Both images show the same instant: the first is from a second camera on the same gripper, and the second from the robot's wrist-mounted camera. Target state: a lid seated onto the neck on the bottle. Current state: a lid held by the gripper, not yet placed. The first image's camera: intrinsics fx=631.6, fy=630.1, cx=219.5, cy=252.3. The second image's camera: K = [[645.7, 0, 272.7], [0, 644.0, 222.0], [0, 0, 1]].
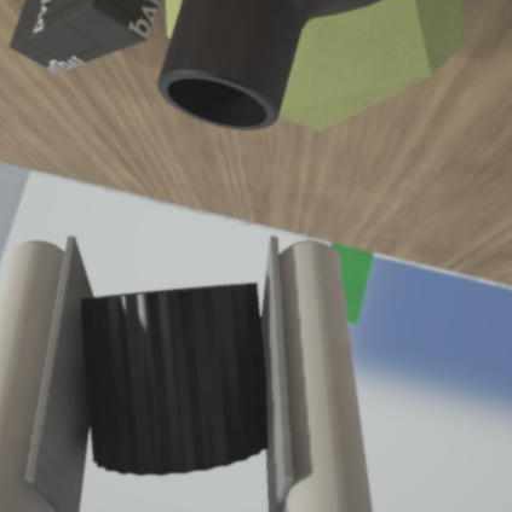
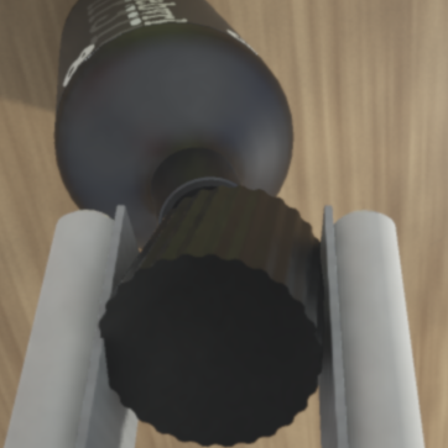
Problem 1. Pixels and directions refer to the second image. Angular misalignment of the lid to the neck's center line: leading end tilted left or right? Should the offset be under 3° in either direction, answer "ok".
Right
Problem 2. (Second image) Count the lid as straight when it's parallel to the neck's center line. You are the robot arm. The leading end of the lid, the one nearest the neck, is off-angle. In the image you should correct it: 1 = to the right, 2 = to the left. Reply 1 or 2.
2
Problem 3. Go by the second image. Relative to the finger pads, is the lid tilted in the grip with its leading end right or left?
Right
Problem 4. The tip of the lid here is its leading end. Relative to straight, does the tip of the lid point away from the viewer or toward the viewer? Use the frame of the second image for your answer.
away
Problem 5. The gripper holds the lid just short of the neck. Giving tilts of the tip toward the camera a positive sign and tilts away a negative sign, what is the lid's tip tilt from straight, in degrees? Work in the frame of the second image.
-13.1°
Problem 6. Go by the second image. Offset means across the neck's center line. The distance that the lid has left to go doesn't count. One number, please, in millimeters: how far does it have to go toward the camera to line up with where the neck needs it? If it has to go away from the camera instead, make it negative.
-4.5 mm
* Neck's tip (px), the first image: (216, 104)
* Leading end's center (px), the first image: (169, 290)
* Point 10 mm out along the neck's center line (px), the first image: (189, 198)
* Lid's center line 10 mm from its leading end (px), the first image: (178, 389)
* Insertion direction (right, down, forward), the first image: [0.26, -0.95, 0.16]
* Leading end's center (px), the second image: (236, 268)
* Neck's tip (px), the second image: (207, 221)
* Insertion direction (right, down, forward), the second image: [-0.26, -0.47, 0.84]
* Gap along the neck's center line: 18.6 mm
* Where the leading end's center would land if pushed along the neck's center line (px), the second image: (204, 189)
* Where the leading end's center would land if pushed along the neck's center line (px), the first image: (217, 121)
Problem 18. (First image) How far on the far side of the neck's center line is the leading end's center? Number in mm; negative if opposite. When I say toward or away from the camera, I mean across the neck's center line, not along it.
4.6
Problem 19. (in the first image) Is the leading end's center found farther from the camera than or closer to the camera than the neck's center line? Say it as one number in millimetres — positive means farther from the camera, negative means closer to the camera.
4.6
